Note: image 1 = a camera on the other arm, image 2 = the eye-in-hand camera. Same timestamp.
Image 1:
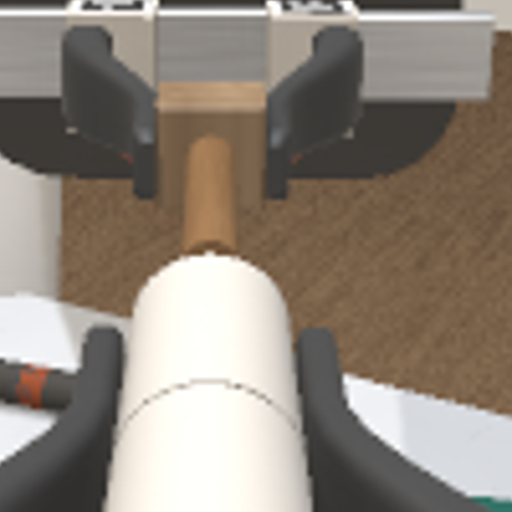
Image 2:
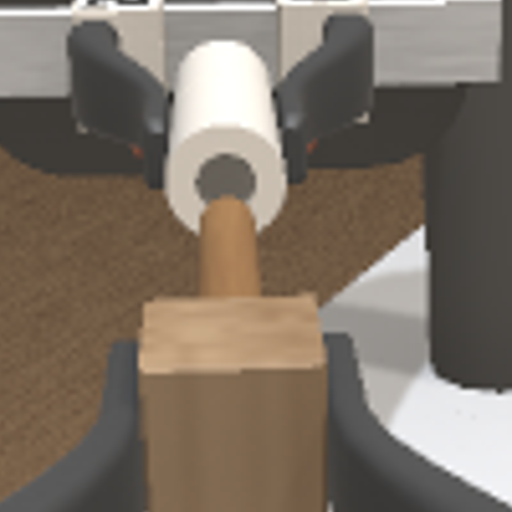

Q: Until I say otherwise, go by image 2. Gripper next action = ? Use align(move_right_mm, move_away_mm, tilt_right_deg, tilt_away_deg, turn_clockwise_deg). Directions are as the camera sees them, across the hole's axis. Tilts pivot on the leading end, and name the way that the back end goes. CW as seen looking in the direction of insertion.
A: align(0.0, 0.0, 0, 0, 0)
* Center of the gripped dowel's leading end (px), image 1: [210, 269]
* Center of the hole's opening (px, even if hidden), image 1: [210, 328]
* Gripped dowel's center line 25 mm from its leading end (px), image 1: [210, 204]
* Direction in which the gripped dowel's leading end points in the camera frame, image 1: [-0.01, 0.34, -0.94]
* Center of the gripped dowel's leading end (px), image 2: [227, 224]
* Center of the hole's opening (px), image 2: [225, 183]
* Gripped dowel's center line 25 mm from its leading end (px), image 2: [229, 293]
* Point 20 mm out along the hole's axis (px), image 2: [227, 228]
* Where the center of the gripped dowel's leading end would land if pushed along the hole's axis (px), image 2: [225, 183]
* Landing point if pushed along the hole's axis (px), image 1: [210, 328]
